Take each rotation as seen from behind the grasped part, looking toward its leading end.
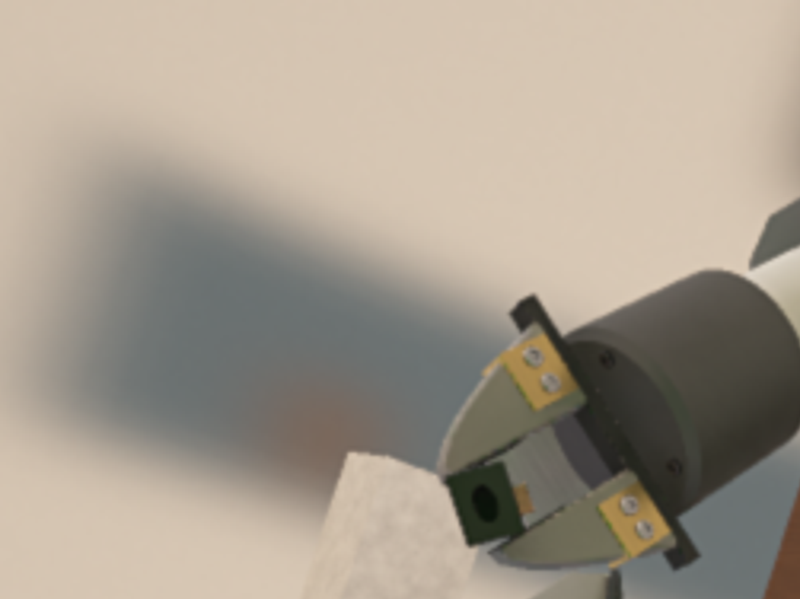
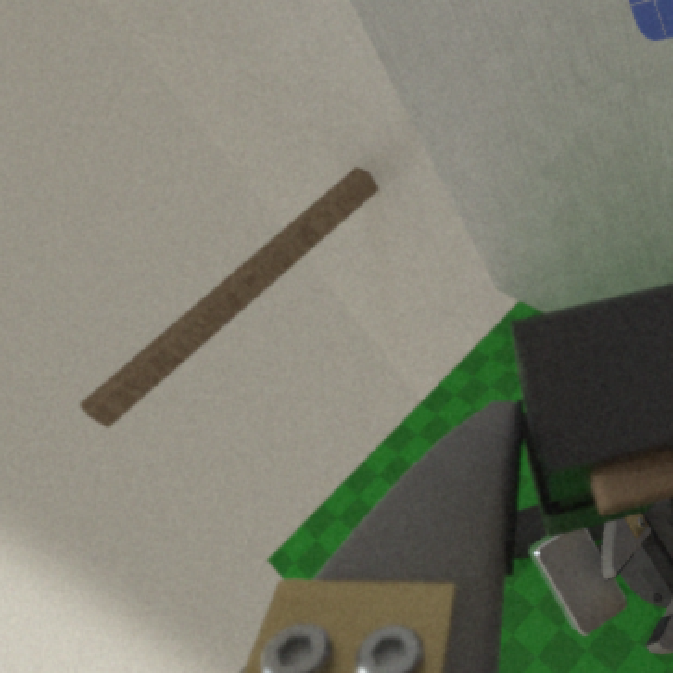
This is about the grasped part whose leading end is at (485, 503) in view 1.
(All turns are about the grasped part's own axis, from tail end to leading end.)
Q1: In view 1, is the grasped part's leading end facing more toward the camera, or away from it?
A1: Toward

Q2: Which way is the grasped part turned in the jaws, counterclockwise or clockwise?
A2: Counterclockwise
